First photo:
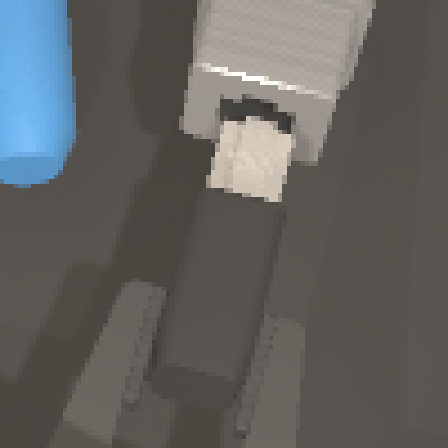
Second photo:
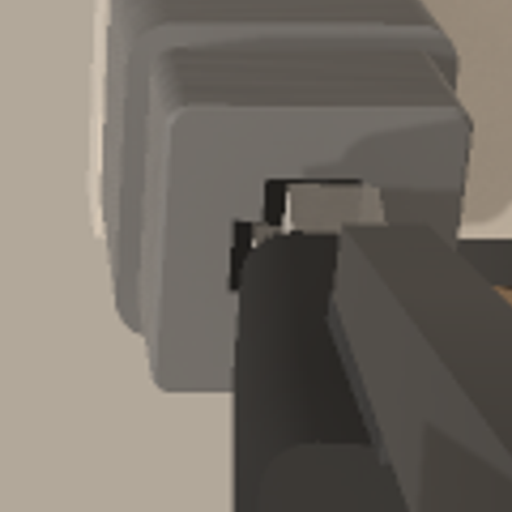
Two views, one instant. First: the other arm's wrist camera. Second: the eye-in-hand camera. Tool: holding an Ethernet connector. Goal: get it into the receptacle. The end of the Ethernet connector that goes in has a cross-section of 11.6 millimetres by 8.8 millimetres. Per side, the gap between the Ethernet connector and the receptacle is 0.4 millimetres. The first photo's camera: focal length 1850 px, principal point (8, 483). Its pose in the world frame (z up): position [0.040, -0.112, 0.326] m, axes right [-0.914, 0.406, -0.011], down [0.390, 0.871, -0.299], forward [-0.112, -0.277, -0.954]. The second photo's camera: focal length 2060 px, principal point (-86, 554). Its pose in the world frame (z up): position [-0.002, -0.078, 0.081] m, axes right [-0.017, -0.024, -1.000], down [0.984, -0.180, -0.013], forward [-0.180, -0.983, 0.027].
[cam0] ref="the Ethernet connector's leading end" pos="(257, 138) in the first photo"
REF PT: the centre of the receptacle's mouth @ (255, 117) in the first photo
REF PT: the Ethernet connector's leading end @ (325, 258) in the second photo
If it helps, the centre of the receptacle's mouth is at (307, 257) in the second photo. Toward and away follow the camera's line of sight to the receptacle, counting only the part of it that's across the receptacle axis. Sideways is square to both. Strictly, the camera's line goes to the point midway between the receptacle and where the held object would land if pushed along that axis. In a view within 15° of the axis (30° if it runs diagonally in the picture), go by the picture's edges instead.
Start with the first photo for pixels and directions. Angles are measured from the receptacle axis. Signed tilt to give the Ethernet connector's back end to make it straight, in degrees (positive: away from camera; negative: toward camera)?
+6°

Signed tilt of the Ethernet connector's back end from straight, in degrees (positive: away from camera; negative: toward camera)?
-6°

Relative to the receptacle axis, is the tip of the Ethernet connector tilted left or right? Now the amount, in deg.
Left, 1°

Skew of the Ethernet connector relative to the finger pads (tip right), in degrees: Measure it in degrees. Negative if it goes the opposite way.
-1

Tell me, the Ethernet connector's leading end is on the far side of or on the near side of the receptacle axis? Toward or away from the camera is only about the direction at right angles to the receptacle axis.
Far side

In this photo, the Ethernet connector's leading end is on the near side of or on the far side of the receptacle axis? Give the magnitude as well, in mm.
Far side, 0.8 mm
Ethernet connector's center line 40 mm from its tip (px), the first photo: (203, 349)
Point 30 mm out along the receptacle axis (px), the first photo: (211, 280)
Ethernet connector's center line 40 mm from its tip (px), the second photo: (354, 496)
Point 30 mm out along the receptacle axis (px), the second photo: (370, 426)
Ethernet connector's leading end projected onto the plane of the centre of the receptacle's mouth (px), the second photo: (319, 242)
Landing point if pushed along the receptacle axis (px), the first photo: (261, 121)

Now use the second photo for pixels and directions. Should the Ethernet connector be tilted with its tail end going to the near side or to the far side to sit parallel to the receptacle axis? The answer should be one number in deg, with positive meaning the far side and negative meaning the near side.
3

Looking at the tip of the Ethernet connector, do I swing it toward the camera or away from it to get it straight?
Toward
